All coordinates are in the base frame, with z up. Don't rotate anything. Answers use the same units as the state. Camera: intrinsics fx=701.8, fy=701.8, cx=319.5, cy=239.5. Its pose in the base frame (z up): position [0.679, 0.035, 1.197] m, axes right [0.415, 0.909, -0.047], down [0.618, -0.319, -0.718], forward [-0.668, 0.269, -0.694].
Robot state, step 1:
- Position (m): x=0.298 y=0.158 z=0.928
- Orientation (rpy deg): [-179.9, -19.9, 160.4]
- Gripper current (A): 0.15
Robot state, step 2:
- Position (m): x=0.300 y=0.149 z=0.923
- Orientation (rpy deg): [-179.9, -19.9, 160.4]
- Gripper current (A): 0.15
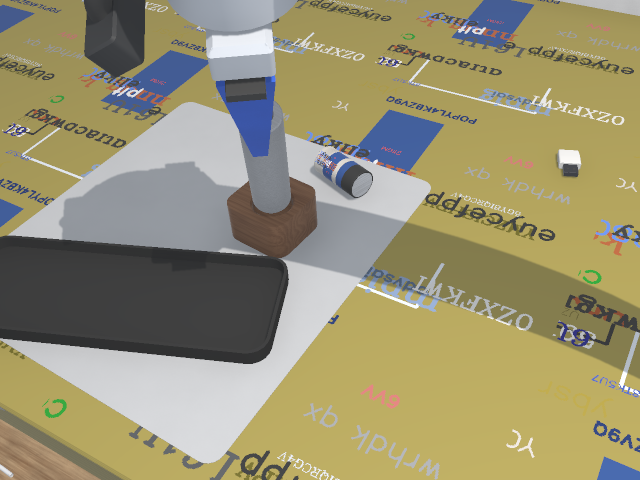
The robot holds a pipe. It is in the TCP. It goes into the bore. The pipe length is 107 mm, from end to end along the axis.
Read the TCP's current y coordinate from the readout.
0.149 m
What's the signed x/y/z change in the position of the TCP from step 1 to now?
x=0.002 y=-0.009 z=-0.005
